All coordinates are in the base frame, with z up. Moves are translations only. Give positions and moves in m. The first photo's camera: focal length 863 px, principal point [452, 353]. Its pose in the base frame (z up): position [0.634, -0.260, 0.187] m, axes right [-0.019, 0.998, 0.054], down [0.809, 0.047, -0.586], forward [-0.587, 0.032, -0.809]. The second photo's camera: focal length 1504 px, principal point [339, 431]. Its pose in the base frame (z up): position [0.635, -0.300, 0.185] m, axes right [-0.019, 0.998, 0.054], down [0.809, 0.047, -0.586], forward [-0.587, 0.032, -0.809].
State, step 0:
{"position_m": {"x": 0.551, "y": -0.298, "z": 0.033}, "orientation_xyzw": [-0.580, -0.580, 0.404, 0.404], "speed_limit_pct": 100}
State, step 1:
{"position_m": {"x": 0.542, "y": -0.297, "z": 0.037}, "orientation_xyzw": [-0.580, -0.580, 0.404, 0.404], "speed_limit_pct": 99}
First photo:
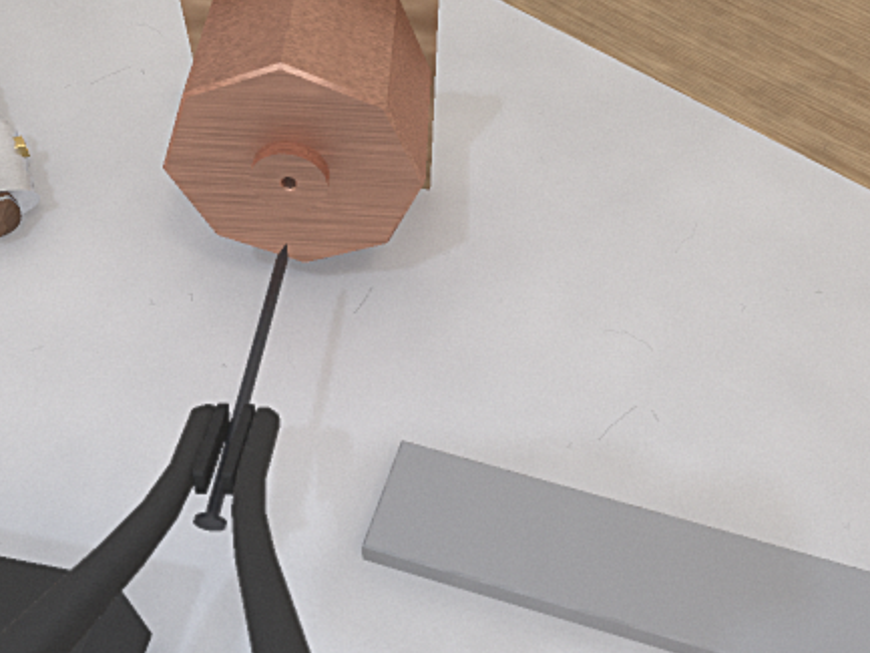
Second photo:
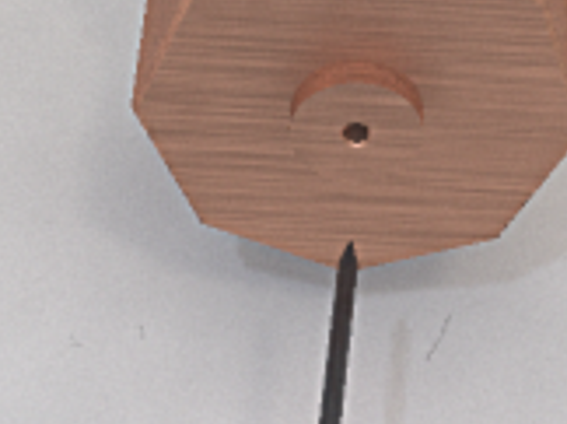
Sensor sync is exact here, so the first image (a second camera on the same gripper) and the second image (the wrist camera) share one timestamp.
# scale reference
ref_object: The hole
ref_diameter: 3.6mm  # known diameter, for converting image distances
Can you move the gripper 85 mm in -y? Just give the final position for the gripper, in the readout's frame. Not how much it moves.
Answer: {"x": 0.542, "y": -0.382, "z": 0.037}

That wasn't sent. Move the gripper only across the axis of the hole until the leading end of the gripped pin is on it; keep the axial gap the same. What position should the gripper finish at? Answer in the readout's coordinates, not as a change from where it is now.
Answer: {"x": 0.542, "y": -0.297, "z": 0.046}

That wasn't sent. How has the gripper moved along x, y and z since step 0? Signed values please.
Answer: {"x": -0.009, "y": 0.001, "z": 0.004}
